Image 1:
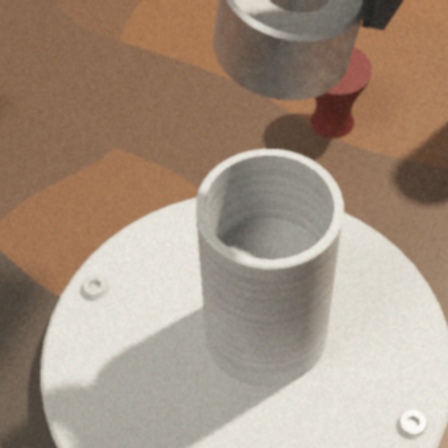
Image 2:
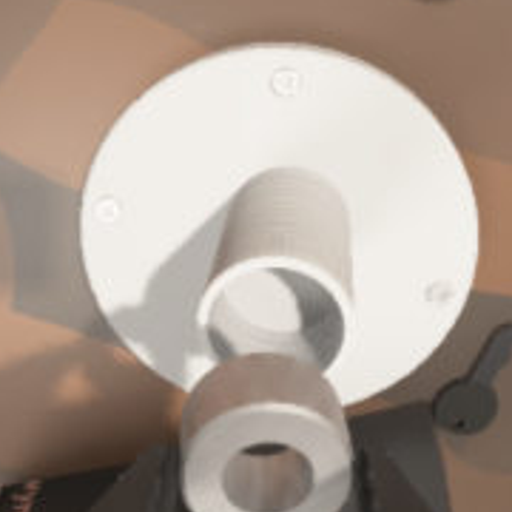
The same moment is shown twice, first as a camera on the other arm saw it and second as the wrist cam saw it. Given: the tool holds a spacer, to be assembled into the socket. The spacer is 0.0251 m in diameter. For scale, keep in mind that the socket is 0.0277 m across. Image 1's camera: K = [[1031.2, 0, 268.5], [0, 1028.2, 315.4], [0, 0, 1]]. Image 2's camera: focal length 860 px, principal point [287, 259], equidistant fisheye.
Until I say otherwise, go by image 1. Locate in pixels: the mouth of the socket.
[269, 205]
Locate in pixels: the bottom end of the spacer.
[281, 48]
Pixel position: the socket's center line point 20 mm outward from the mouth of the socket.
[271, 144]
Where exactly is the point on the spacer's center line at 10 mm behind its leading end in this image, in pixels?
[290, 7]
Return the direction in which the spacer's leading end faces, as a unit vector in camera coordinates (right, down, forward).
[-0.15, 0.51, 0.85]
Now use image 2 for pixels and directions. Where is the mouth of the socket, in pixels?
[275, 329]
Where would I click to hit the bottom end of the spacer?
[262, 422]
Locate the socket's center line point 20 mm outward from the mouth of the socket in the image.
[268, 385]
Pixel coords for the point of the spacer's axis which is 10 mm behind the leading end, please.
[266, 460]
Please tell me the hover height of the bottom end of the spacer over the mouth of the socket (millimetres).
40
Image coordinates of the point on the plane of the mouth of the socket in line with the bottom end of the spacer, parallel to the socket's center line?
[277, 302]
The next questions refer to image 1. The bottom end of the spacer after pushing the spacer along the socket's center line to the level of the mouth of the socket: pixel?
[276, 183]
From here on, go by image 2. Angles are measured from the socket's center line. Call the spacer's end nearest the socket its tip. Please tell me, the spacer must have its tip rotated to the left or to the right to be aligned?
To the right.
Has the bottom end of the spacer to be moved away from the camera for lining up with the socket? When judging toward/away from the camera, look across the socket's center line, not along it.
yes
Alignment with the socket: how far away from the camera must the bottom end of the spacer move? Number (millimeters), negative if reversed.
6
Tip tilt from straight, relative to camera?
3° away from the camera.
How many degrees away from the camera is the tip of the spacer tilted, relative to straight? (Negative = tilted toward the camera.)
3°
